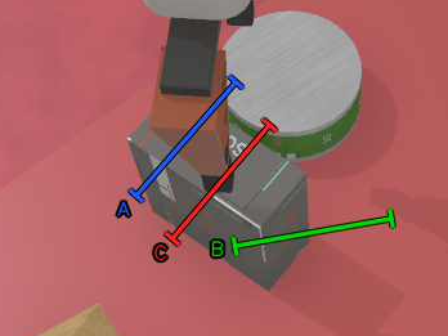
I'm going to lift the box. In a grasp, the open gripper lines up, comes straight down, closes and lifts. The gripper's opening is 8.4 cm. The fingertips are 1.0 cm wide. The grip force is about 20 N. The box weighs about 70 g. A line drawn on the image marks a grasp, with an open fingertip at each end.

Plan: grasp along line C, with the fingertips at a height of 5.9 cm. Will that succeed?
Yes.
